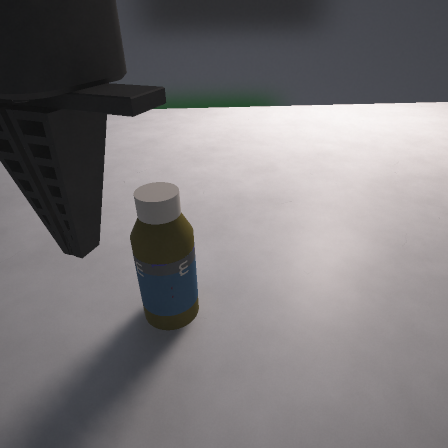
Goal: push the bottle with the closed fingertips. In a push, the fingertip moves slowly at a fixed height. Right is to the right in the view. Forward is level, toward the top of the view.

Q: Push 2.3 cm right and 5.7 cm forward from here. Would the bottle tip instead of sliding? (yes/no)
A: yes
